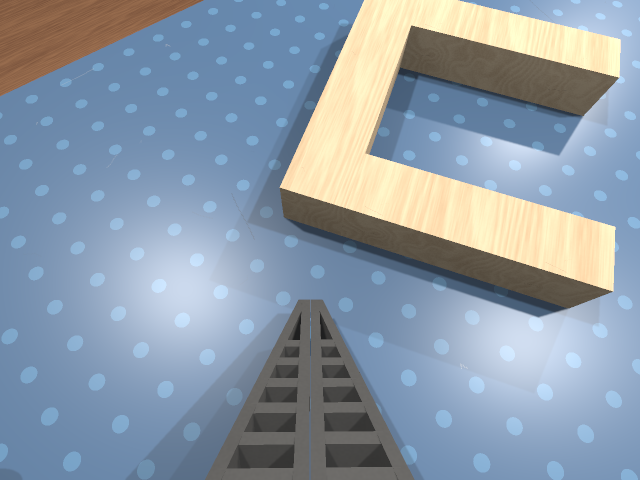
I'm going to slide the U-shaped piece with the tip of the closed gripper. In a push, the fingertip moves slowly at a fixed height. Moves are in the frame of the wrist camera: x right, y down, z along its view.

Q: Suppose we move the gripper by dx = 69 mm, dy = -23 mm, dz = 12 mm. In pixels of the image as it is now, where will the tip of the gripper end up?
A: (494, 243)

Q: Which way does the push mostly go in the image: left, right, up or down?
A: right

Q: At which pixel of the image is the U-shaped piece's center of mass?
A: (434, 117)

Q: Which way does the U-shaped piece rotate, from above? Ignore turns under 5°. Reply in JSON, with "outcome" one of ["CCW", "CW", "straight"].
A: {"outcome": "CCW"}
